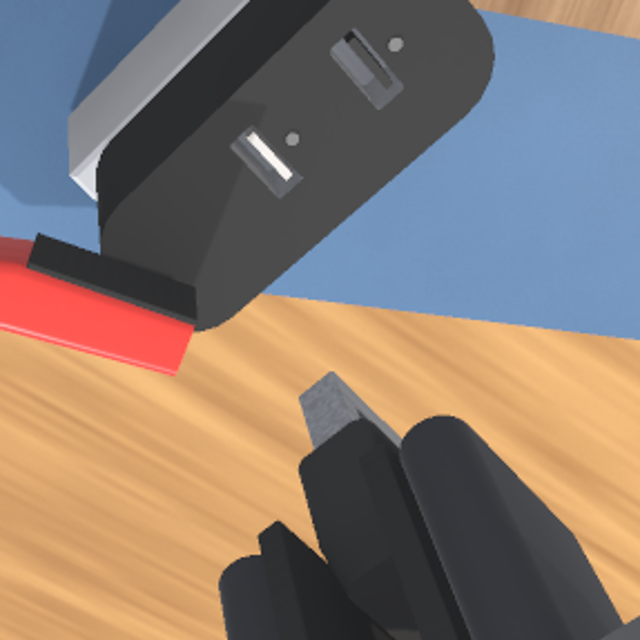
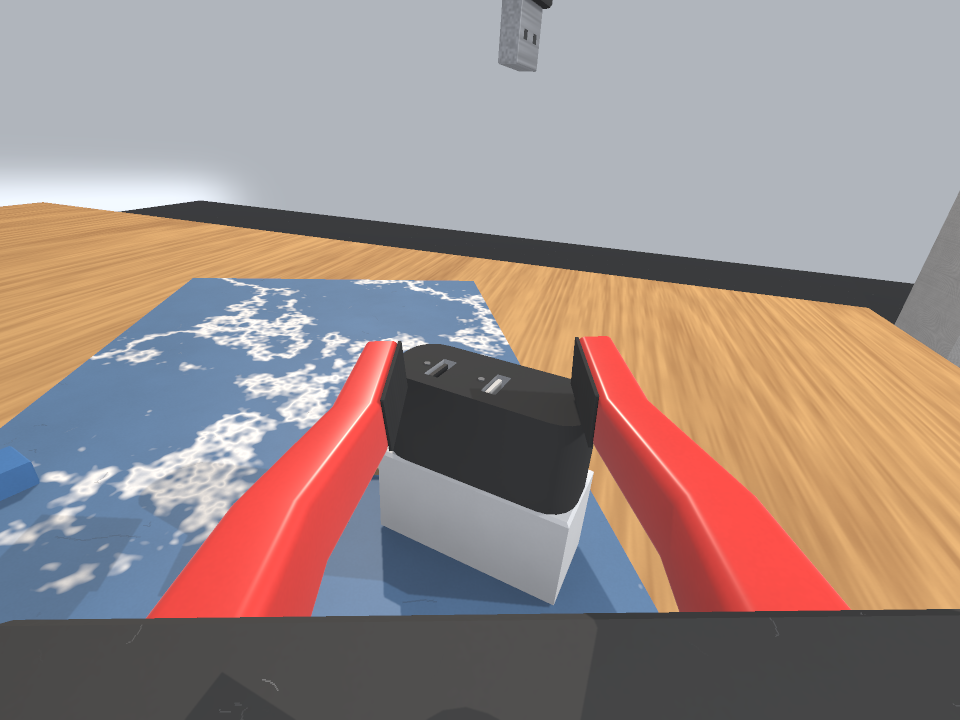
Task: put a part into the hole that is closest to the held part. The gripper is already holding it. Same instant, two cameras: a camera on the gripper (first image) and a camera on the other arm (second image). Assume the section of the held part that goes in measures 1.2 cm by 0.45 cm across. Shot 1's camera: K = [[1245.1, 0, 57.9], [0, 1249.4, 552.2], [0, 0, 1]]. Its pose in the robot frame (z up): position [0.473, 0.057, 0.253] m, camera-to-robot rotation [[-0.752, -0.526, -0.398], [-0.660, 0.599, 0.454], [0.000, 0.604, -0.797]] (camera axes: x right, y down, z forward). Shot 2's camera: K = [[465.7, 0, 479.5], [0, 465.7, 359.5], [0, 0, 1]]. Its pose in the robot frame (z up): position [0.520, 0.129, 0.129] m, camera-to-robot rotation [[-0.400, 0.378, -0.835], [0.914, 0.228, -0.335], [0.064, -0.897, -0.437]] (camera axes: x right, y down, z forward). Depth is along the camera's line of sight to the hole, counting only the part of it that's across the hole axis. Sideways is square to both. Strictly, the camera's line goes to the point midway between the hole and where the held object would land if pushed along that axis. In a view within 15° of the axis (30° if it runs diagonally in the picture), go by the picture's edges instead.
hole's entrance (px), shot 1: (266, 162)
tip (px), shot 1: (350, 418)
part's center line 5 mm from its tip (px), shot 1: (360, 444)
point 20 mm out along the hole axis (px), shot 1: (284, 211)
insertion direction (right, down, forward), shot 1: [0.00, -0.60, 0.80]
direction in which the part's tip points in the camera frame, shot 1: [0.00, -0.60, 0.80]
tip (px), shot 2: (517, 68)
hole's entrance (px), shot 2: (496, 384)
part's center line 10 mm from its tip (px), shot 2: (522, 12)
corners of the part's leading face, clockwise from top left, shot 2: (497, 63), (516, 63), (536, 71), (518, 71)
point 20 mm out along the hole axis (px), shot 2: (502, 322)
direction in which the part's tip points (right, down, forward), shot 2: [-0.06, 0.90, 0.44]
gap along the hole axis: 81.5 mm
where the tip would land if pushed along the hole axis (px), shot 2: (490, 389)
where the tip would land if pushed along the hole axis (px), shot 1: (252, 145)
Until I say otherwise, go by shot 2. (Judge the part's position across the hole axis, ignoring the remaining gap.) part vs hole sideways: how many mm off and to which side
1.6 mm, left
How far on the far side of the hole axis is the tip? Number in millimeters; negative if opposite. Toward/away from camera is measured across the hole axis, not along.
-3.3
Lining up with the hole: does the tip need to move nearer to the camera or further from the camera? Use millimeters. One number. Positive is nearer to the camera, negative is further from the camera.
-3.3
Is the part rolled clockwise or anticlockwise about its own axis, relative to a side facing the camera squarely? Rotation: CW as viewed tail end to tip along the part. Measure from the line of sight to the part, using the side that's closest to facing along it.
clockwise
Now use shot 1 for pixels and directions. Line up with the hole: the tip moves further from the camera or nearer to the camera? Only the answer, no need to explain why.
further
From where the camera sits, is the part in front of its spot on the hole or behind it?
in front
